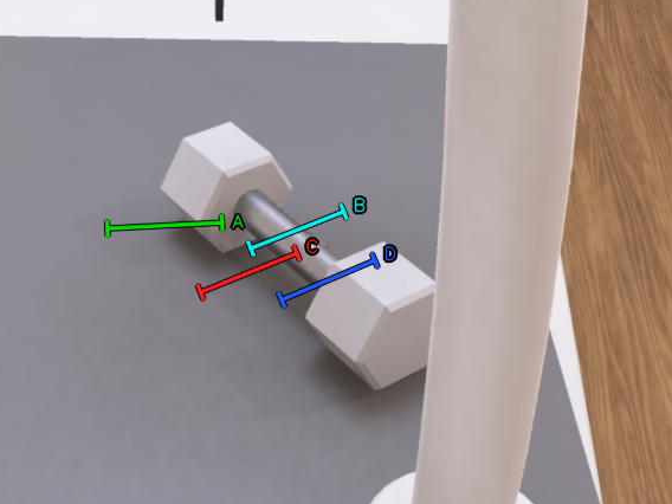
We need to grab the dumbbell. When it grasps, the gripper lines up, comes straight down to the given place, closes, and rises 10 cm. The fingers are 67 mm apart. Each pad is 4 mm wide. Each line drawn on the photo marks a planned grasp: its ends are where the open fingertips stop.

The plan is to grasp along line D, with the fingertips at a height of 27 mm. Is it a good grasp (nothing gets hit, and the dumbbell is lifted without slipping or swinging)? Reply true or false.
false
